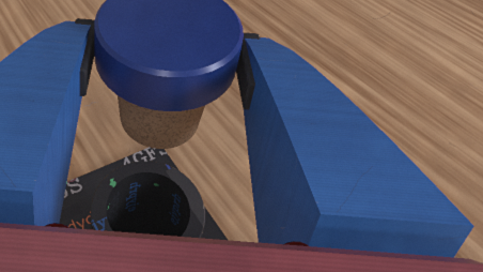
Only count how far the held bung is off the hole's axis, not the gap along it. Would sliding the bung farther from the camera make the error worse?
Yes

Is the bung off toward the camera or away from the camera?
away from the camera

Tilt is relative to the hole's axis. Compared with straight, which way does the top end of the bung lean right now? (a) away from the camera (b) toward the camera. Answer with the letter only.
b
